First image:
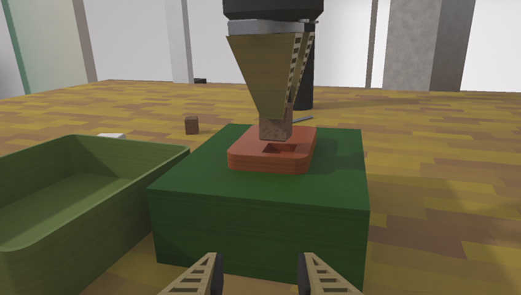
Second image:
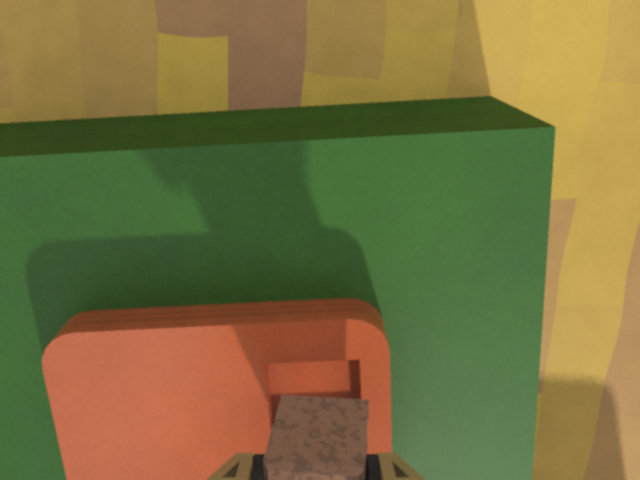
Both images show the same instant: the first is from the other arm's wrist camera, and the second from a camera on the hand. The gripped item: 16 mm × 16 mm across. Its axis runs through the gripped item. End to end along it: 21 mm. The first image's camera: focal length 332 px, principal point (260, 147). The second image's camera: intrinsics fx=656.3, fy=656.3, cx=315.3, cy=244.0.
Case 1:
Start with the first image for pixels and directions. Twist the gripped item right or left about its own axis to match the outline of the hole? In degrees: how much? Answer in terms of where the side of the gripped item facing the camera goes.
3° right
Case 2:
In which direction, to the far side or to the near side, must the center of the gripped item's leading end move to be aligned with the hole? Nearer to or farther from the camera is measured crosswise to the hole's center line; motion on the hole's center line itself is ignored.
Far side
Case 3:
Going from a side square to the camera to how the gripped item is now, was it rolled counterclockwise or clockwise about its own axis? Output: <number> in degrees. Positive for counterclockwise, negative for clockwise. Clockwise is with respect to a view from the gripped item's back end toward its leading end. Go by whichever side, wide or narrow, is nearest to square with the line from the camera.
-15
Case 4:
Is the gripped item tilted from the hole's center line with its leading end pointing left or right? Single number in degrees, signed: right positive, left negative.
-1
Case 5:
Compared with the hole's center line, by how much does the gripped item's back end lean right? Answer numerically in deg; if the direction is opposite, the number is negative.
+1
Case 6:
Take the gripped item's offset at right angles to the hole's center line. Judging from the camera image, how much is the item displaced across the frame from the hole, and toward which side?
2.3 mm toward the left
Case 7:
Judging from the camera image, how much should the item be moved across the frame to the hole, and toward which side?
2.3 mm toward the right
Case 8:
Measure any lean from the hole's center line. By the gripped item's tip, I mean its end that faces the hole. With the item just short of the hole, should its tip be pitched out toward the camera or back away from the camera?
Back away from the camera
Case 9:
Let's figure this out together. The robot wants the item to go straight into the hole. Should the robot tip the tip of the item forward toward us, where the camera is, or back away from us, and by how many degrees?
Back away from us, 6 degrees.
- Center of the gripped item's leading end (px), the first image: (275, 138)
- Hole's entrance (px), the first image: (279, 148)
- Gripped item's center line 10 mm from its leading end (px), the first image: (276, 122)
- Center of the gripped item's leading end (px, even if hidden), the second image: (325, 431)
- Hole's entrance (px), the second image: (314, 402)
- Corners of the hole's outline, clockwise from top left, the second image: (264, 364), (359, 359), (362, 439), (272, 444)
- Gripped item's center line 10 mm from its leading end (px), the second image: (319, 465)
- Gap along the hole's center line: 6.6 mm
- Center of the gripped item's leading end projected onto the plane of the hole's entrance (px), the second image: (324, 411)
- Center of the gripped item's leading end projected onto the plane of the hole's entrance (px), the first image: (276, 149)
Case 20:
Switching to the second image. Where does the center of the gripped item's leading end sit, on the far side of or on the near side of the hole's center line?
Far side
